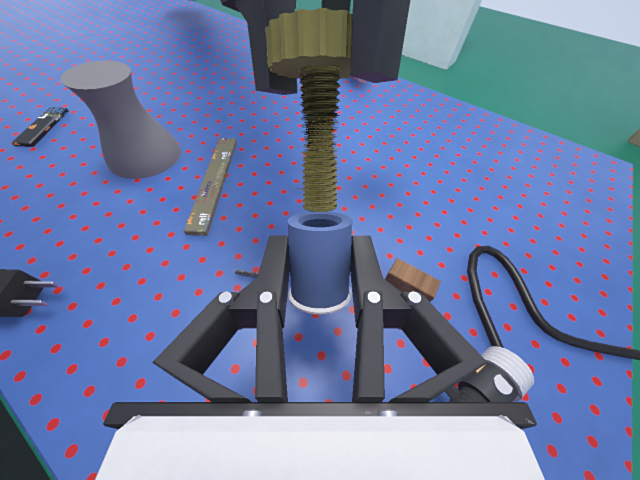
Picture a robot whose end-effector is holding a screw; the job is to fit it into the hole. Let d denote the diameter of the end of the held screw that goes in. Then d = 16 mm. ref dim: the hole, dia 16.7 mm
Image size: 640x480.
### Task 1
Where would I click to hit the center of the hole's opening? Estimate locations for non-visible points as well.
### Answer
(319, 220)
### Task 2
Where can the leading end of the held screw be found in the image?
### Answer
(319, 207)
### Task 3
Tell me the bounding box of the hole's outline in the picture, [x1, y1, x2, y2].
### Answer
[302, 215, 337, 225]
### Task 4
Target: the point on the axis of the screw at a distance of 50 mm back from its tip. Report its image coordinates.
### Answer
(319, 79)
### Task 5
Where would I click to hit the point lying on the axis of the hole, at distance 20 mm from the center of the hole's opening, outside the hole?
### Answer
(319, 175)
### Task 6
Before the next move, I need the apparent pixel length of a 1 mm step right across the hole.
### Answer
2.2
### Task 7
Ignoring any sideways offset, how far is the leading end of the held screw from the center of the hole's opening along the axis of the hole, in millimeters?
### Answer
6 mm
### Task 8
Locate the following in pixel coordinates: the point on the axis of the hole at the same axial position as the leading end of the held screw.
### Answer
(319, 207)
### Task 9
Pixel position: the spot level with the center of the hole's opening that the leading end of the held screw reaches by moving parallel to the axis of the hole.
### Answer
(319, 220)
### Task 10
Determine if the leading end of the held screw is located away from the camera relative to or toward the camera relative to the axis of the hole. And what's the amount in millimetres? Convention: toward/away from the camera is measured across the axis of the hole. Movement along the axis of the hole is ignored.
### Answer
0 mm
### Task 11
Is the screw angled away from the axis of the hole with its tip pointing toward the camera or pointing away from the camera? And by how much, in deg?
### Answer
0 degrees
